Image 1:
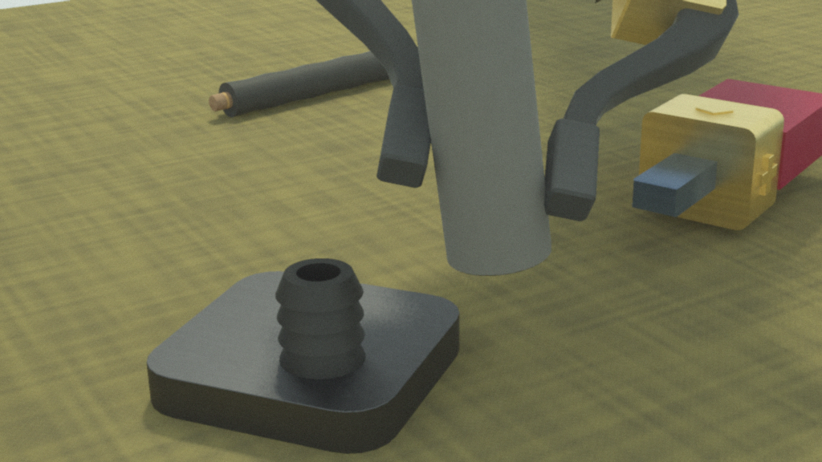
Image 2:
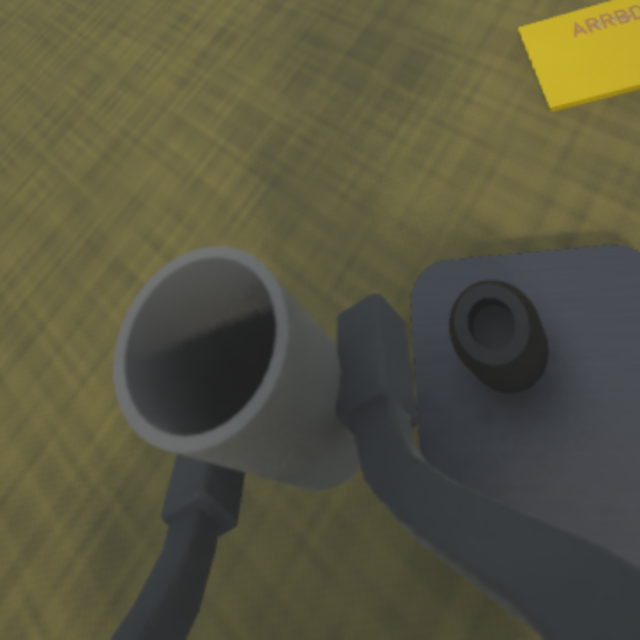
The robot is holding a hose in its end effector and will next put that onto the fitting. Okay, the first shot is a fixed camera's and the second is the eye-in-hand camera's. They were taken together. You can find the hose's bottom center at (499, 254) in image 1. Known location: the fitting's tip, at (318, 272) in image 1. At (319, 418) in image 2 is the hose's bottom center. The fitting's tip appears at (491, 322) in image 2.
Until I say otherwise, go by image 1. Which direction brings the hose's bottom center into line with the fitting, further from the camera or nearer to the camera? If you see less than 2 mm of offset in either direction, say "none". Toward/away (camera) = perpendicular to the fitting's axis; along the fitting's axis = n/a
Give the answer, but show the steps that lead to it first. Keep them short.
Image 1: bottom at (499, 254), fitting at (318, 272)
Image 2: bottom at (319, 418), fitting at (491, 322)
Let g be the gap along the axis, d the offset away from image 1's camera, and s the offset to the right in image 1
s ≈ 30.2 mm
In image 1 it looks 1.4 mm out along the axis: 0.91 g + 0.41 d - 0.03 s = 1.4
In image 2 it looks 2.4 mm out along the axis: 0.24 g - 0.97 d + 0.08 s = 2.4
Solving: g = 2.3 mm, d = 0.6 mm
So: none

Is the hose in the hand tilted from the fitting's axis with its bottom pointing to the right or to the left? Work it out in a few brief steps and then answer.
Bottom at (499, 254)
30 mm back along its center line: (478, 81)
If it were straight, that would be at (501, 80)
The difference has a component of 23.1 px to the left
At about 6.34 px/mm, that's 23.1 / 6.34 = 3.6 mm
Its upper end leans asin(3.6 / 30) = 7° that way, so its bottom points to the right
So: Right
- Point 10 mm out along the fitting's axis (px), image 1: (315, 216)
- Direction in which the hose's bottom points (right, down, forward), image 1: [0.14, 0.92, 0.37]
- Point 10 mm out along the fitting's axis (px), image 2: (481, 307)
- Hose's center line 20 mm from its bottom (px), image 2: (283, 394)
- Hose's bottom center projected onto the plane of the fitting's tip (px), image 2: (324, 419)
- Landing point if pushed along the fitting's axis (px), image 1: (499, 267)
